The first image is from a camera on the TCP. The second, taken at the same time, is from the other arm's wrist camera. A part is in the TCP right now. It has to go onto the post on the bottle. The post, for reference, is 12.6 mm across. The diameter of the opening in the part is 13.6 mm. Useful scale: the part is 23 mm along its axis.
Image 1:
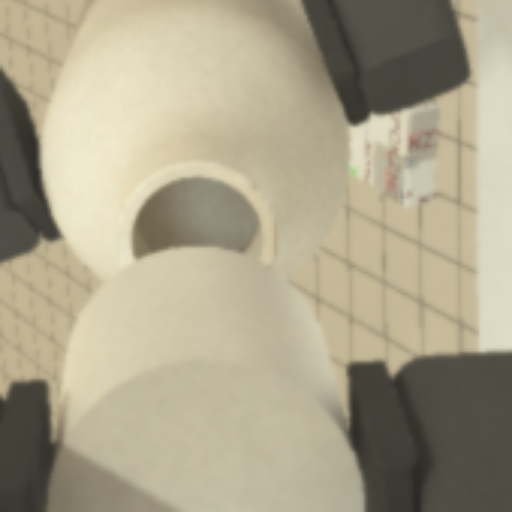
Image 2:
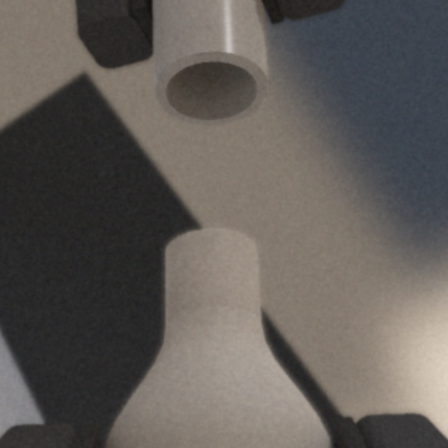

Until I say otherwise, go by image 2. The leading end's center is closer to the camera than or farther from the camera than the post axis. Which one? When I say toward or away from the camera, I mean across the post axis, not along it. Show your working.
Image 2: leading end at (211, 92), post at (211, 250)
Image 1: leading end at (197, 371), post at (197, 240)
Let g be the gap along the axis, d the offset away from image 2's camera, and s the offset to the right in image 2
s ≈ 0.8 mm
In image 2 it looks 23.4 mm out along the axis: 0.88 g - 0.47 d = 23.4
In image 1 it looks 8.5 mm out along the axis: 0.26 g + 0.91 d + 0.33 s = 8.5
Solving: g = 27.3 mm, d = 1.3 mm
=> farther
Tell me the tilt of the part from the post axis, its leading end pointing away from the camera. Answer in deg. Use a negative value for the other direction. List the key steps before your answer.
Leading end at (211, 92)
10 mm back along its center line: (209, 39)
If it were straight, that would be at (209, 38)
The difference has a component of 0.6 px farther from the camera
At about 4.44 px/mm, that's 0.6 / 4.44 = 0.1 mm
Its tail end leans asin(0.1 / 10) = 1° that way, so its leading end points closer to the camera
=> -1
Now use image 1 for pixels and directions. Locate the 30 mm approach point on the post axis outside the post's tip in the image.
(200, 361)
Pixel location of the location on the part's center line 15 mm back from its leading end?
(202, 457)
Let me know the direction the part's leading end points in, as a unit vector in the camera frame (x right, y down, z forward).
[0.03, -0.22, 0.97]
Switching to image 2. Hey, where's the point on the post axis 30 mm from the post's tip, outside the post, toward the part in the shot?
(205, 70)
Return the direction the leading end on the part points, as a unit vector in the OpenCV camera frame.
[0.03, 0.92, -0.40]
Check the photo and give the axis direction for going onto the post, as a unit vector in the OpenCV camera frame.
[0.02, 0.92, -0.39]
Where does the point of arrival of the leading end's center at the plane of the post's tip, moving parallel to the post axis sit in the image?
(217, 255)
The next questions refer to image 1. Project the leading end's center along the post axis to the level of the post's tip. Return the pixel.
(194, 260)
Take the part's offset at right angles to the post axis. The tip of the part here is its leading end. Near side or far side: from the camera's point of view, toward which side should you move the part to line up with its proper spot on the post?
Near side
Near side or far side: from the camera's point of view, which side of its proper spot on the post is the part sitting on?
Far side
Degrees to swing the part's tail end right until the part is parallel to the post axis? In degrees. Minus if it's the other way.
-1
